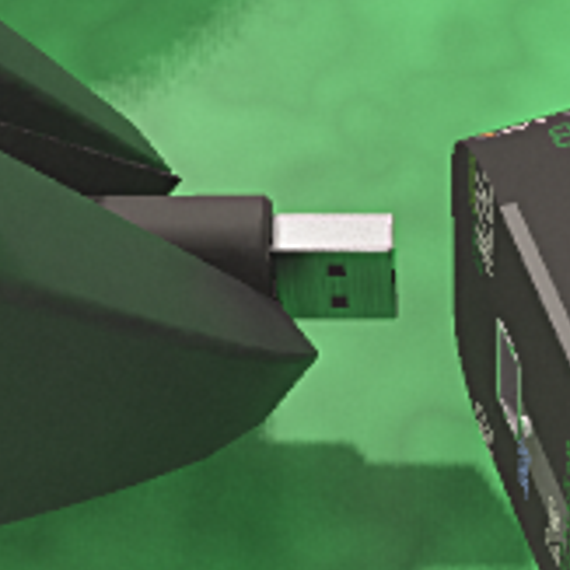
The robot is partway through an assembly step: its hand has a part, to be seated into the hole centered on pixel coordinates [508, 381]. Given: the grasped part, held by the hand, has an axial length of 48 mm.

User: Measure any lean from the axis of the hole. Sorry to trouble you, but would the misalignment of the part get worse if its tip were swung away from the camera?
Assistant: No

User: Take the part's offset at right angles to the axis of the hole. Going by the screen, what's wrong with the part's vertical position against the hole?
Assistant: It's high

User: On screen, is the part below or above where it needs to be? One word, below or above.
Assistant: above

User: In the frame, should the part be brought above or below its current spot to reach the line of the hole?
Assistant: Below

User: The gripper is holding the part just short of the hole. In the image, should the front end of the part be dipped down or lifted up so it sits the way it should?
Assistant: up

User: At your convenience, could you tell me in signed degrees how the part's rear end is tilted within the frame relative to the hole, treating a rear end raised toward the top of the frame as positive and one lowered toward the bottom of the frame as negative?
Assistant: +16°

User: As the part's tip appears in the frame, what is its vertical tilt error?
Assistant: Tip tilted down

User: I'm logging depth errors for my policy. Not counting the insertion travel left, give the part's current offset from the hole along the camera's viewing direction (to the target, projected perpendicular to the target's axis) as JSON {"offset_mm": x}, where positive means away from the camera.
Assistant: {"offset_mm": 10}

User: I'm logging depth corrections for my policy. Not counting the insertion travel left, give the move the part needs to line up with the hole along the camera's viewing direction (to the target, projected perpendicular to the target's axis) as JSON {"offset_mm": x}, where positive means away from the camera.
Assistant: {"offset_mm": -10}
